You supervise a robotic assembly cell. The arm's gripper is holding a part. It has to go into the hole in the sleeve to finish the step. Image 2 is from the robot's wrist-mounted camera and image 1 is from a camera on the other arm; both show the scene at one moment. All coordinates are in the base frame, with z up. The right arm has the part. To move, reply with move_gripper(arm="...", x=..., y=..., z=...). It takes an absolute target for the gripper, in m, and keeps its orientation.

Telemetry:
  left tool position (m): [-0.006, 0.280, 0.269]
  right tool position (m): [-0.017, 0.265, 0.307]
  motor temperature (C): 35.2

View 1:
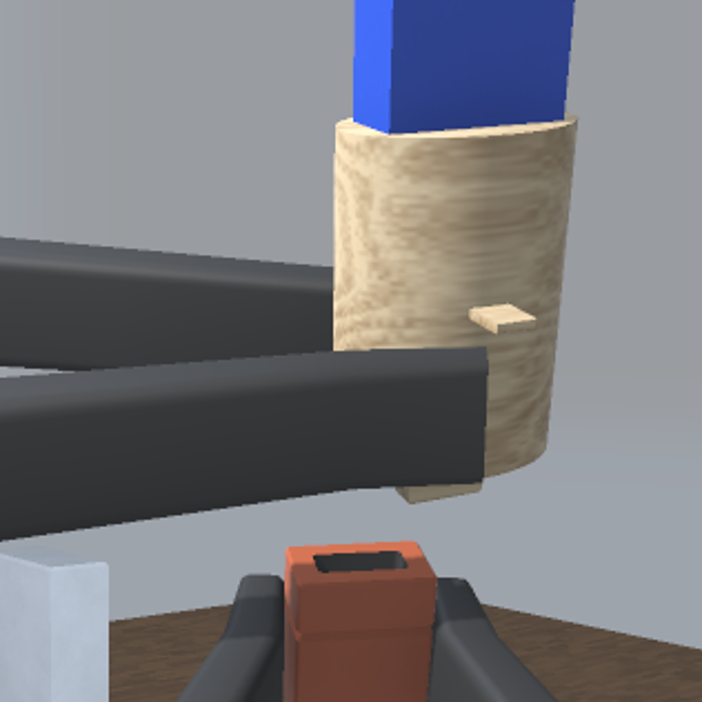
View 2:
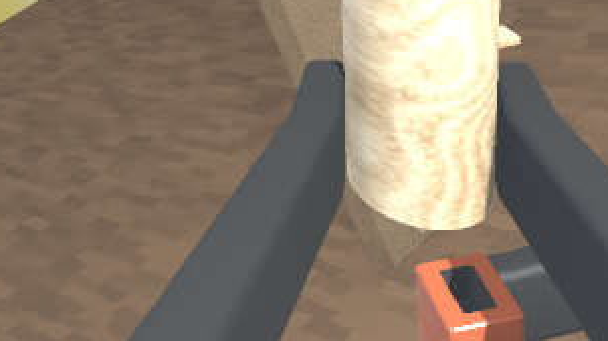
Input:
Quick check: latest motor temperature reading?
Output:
35.2 C
